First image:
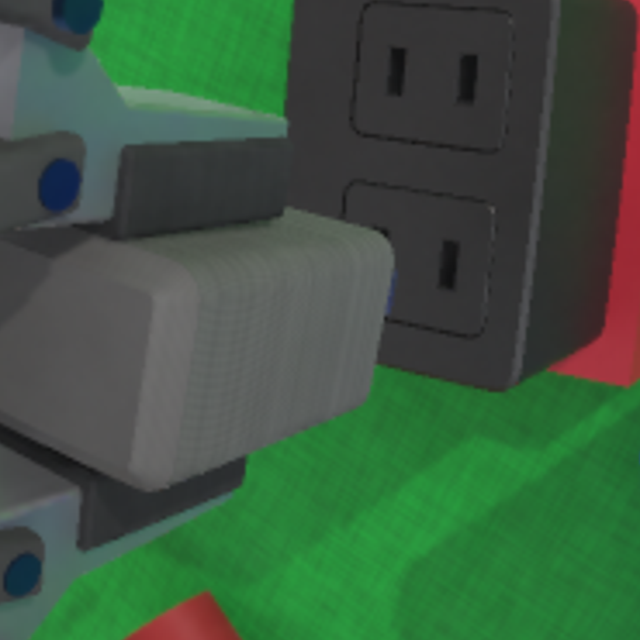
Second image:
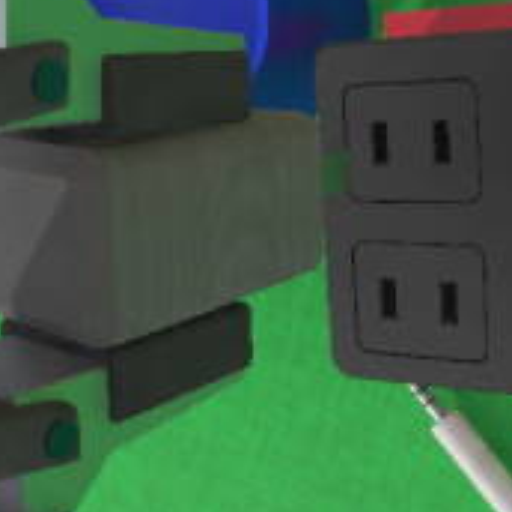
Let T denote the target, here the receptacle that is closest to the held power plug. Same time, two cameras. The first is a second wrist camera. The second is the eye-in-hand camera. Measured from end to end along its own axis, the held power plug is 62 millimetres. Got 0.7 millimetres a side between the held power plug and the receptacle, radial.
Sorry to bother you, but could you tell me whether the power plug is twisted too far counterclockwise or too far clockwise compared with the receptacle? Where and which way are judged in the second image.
Clockwise
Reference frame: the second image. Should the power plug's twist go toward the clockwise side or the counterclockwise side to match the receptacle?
counterclockwise
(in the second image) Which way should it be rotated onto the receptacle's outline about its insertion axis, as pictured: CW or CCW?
CCW
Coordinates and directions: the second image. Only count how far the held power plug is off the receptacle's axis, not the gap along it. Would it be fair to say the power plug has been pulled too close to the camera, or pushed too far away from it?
pushed
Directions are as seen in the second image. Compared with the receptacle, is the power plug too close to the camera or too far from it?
Too far
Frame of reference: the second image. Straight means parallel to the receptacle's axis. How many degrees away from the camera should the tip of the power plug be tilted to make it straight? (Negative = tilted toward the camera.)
3°
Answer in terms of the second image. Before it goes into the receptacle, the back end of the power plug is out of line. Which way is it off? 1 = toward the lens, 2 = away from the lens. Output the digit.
2
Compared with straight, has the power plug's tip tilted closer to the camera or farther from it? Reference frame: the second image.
Closer to the camera.
